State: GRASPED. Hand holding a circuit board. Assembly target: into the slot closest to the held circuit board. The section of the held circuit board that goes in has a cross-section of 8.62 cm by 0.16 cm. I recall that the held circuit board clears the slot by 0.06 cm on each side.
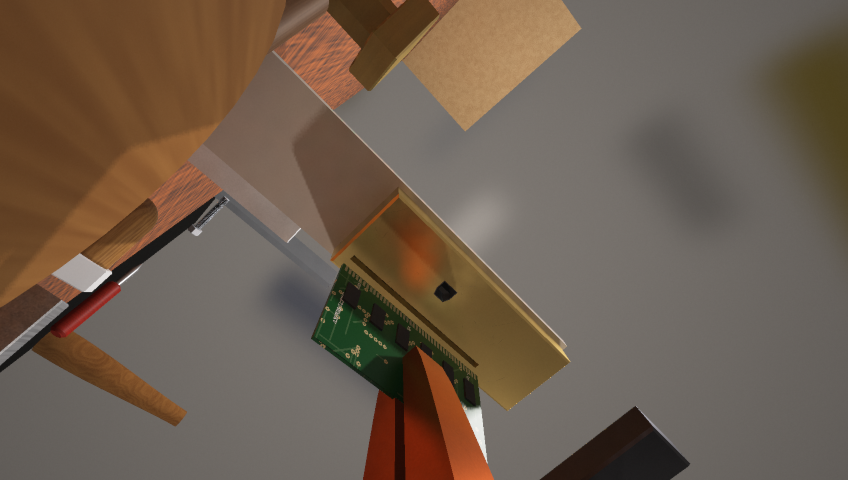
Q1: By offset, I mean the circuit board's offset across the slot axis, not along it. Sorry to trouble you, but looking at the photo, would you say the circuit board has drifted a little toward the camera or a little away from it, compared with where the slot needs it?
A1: toward
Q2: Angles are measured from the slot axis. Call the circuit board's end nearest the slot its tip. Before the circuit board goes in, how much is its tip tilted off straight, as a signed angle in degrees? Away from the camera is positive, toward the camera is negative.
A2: -6.6°
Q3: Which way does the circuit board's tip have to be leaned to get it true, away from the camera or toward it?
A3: Away
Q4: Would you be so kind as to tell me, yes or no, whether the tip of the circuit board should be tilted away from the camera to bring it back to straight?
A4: Yes
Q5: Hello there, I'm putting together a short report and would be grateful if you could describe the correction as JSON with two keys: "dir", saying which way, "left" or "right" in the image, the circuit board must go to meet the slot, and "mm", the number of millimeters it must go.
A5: {"dir": "right", "mm": 2.4}
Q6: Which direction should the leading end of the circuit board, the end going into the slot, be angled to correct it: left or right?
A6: left
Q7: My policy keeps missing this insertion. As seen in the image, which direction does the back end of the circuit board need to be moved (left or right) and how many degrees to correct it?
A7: Right, 6.5 degrees
